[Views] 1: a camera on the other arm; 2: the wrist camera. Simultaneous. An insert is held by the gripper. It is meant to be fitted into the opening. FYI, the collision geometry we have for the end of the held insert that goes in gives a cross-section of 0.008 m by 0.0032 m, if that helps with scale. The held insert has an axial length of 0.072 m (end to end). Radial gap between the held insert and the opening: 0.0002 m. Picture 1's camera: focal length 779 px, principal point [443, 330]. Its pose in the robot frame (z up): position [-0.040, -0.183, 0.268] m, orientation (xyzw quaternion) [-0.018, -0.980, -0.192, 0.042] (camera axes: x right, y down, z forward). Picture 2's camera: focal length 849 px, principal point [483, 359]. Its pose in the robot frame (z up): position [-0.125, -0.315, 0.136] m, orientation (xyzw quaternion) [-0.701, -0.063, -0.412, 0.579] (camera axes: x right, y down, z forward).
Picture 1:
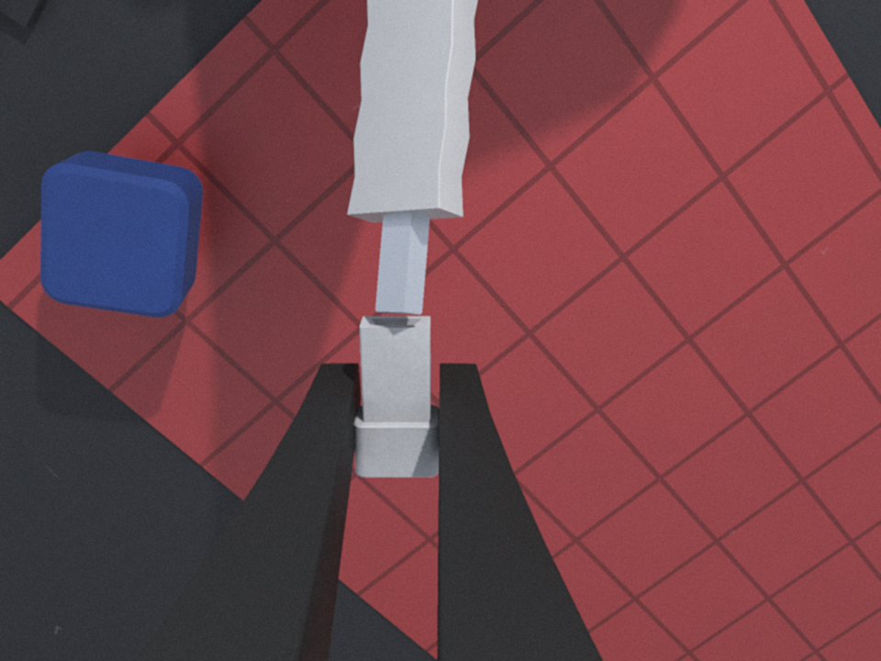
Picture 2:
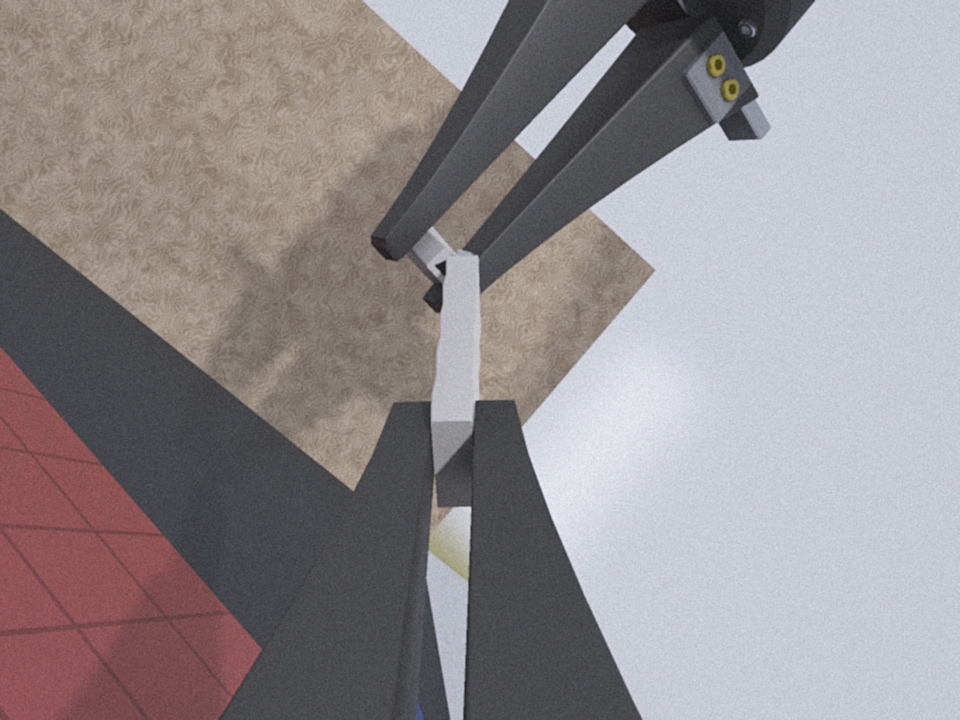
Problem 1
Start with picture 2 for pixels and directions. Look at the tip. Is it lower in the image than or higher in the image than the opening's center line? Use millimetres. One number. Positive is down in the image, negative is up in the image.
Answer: -2.5

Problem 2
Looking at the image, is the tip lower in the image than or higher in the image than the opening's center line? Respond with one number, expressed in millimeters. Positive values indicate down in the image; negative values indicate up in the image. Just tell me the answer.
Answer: -2.5

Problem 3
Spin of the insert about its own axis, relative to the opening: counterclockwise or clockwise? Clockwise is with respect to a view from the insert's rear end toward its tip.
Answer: clockwise

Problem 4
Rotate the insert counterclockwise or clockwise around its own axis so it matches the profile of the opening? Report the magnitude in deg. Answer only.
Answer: 36° counterclockwise

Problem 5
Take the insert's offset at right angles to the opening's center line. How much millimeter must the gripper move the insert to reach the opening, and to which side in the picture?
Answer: 2.6 mm to the left

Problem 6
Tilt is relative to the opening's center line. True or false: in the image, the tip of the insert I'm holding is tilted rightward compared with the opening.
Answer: True

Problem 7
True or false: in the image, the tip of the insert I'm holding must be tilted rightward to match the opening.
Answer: False

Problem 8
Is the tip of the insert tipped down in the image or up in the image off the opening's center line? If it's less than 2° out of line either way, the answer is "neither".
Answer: up

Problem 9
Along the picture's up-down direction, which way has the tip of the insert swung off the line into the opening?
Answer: Upward
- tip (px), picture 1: [395, 312]
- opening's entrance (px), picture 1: [395, 321]
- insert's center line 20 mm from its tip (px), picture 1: [406, 188]
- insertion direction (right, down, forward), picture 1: [0.00, 0.95, 0.31]
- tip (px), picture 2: [465, 264]
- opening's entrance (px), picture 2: [451, 272]
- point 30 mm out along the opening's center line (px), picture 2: [495, 313]
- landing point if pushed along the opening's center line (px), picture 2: [462, 261]
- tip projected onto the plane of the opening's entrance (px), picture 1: [396, 328]

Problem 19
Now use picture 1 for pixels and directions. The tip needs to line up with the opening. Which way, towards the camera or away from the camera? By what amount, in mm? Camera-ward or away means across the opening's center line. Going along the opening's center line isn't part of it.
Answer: 3.7 mm away

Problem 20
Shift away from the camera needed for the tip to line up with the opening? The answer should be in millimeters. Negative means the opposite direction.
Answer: 3.7
